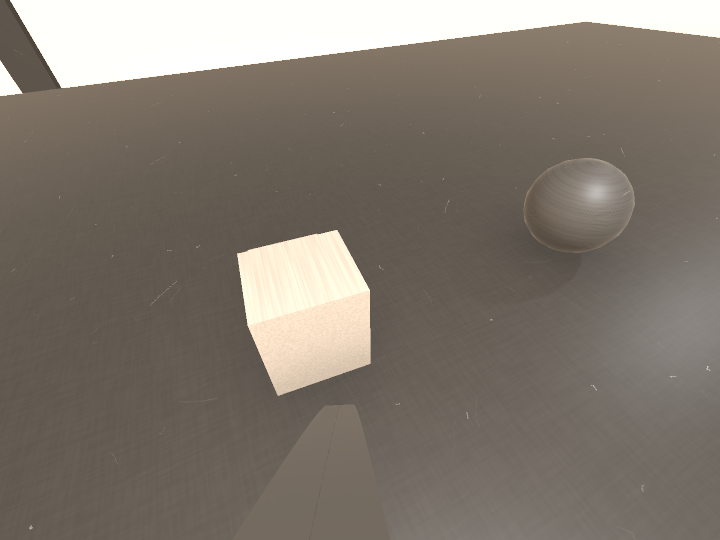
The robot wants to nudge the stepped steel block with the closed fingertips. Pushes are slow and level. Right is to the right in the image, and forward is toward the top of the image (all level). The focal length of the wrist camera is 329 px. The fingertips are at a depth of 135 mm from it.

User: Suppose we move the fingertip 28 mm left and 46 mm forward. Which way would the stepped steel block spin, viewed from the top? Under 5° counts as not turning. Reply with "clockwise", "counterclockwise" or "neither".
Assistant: clockwise
